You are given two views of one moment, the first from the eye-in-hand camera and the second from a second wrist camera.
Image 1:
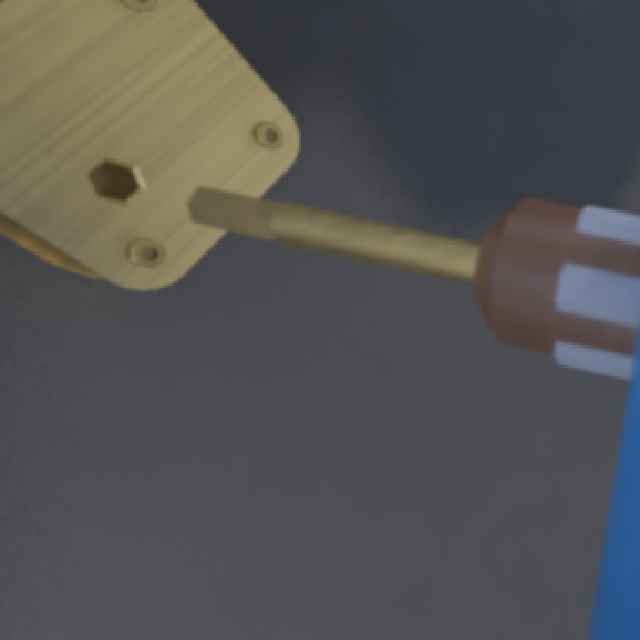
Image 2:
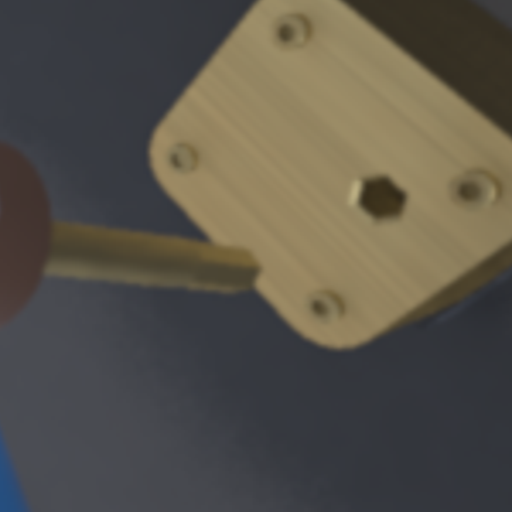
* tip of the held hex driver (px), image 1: (202, 206)
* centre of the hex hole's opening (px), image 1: (118, 182)
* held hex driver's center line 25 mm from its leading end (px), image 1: (413, 250)
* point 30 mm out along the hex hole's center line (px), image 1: (265, 211)
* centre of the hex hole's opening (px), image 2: (377, 200)
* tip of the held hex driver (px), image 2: (240, 270)
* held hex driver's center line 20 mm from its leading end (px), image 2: (108, 254)
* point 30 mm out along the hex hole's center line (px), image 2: (176, 272)
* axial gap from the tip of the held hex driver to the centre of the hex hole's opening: 21.9 mm
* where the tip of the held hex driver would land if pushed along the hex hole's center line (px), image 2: (382, 217)
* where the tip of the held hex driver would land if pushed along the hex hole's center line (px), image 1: (99, 184)

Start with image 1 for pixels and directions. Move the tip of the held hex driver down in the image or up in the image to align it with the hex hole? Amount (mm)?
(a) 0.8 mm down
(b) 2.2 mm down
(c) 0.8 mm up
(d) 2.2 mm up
c

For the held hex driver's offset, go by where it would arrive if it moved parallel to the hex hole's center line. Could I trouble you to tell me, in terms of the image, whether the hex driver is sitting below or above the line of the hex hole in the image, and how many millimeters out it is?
Below, 0.8 mm

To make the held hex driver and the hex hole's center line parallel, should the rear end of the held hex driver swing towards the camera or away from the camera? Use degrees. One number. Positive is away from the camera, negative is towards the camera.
-21

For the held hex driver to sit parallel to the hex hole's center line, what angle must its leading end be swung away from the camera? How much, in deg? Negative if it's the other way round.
21

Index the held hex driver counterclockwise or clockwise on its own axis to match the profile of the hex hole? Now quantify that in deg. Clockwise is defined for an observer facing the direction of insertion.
2 degrees counterclockwise

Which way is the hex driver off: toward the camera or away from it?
Toward the camera, 1.9 mm.

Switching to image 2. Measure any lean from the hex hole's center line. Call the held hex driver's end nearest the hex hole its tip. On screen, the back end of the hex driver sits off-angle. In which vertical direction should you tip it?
Down

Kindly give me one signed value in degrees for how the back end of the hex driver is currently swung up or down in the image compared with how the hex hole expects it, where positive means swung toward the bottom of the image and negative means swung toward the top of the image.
-16°
